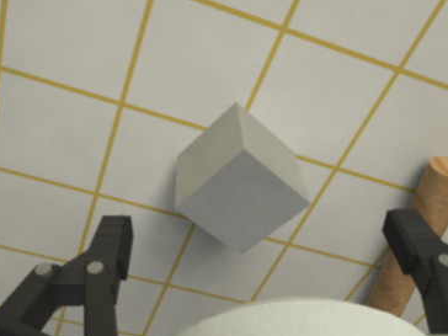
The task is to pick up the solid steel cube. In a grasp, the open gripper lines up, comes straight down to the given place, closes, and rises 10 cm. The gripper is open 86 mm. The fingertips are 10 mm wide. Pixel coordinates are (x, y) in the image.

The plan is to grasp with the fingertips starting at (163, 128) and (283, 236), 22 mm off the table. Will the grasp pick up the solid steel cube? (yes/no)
yes
